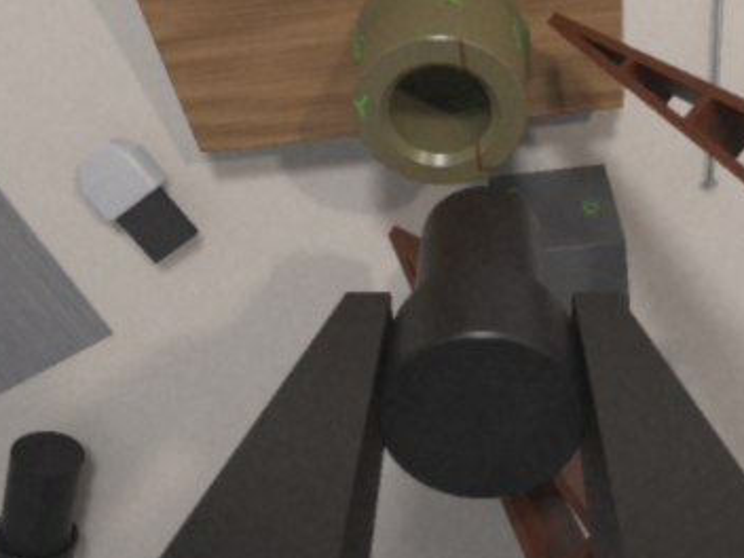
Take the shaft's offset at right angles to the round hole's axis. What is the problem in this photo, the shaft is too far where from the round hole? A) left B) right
B
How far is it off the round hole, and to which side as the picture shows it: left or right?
9.2 mm to the right
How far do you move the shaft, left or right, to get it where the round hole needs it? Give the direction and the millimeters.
9.2 mm left
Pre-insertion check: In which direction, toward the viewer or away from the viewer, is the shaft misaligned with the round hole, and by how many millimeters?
Toward the viewer, 4.2 mm
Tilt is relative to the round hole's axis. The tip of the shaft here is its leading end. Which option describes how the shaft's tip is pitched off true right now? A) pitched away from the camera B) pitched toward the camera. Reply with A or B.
A
